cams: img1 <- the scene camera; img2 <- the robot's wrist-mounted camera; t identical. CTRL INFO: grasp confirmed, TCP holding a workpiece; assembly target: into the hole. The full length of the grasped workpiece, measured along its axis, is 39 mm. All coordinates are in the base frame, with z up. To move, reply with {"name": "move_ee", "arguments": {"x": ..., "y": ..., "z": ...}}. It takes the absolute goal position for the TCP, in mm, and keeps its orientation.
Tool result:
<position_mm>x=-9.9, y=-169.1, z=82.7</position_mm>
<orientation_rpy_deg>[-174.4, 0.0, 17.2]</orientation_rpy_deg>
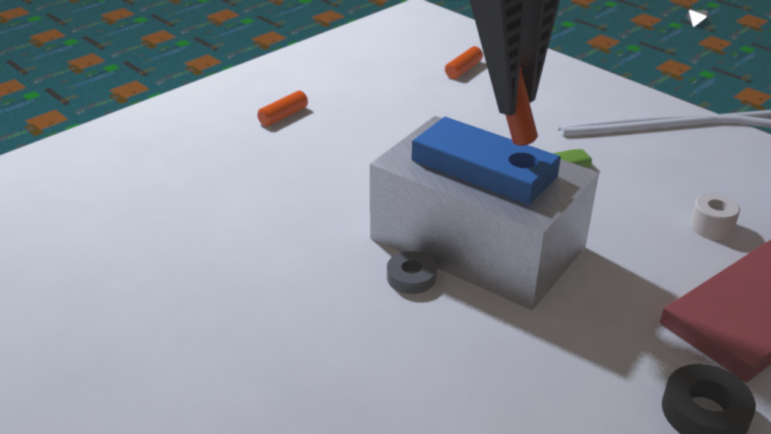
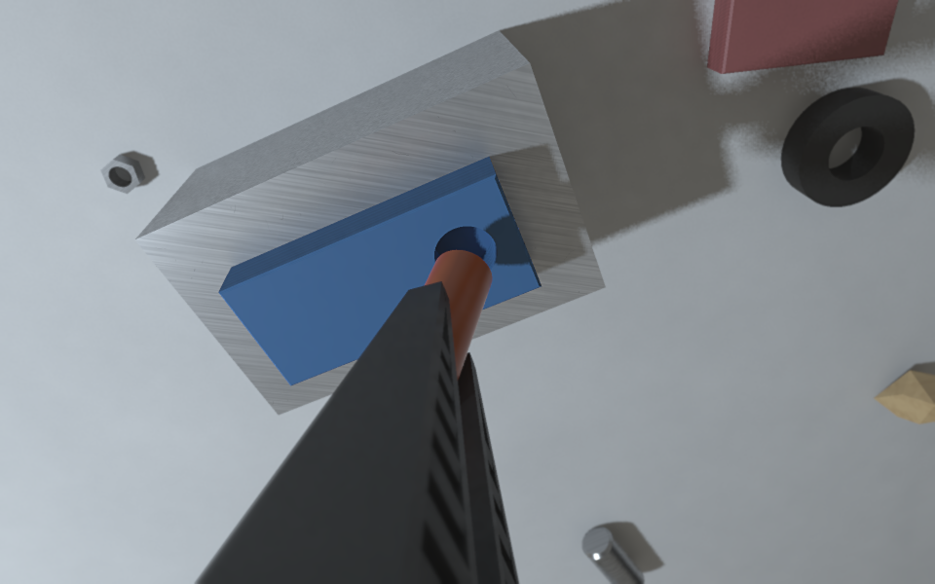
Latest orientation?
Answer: [-174.4, 0.0, 17.2]
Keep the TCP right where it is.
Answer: {"name": "move_ee", "arguments": {"x": -9.9, "y": -169.1, "z": 82.7}}
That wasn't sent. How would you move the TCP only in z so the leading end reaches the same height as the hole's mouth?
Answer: {"name": "move_ee", "arguments": {"x": -9.9, "y": -169.1, "z": 72.8}}
